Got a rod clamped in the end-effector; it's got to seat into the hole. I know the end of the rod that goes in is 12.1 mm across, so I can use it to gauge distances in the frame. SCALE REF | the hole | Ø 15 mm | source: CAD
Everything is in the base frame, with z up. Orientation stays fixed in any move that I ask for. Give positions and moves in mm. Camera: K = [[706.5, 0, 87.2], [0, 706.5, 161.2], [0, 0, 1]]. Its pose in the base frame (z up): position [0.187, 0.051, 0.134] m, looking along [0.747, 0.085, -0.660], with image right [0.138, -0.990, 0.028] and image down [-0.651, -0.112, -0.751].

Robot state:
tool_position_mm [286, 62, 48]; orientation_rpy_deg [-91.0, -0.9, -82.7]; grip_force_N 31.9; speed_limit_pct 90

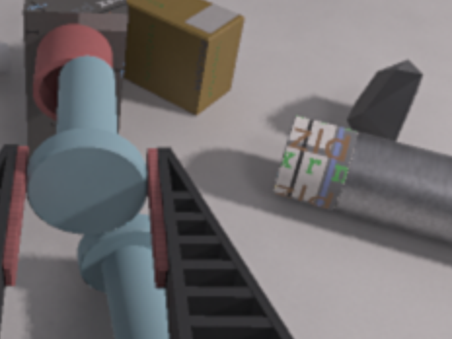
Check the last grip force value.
31.9 N
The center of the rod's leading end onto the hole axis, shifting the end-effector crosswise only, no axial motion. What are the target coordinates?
[286, 65, 44]
